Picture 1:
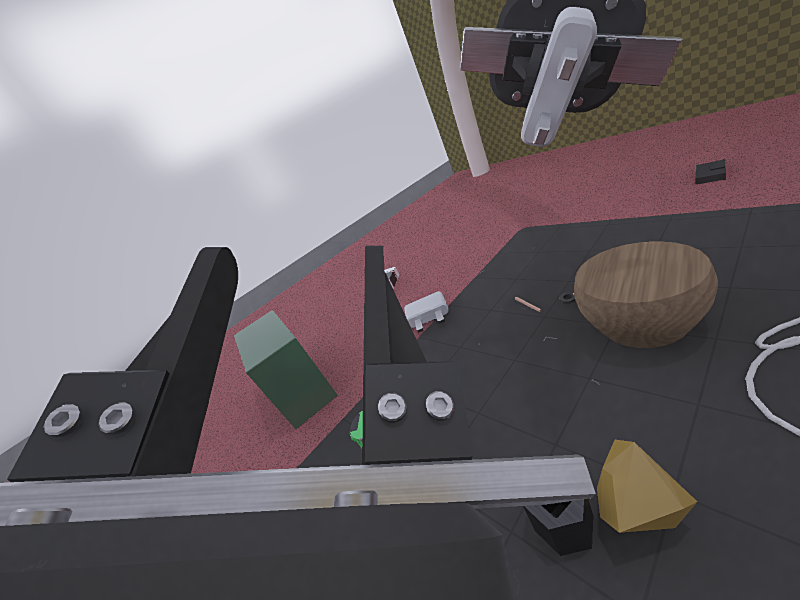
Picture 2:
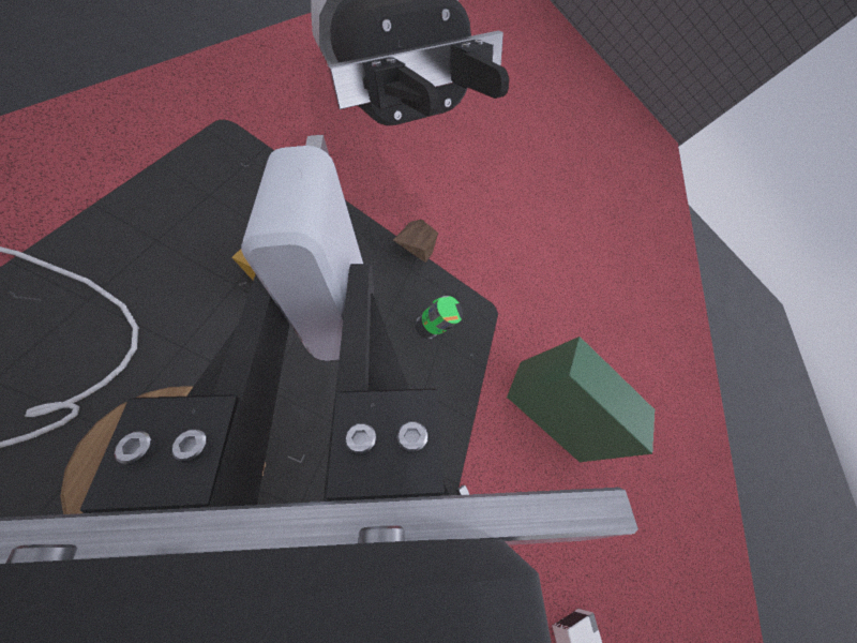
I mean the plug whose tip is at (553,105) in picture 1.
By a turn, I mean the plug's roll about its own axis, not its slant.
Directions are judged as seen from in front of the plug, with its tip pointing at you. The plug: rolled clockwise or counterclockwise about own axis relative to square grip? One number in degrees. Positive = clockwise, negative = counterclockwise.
5
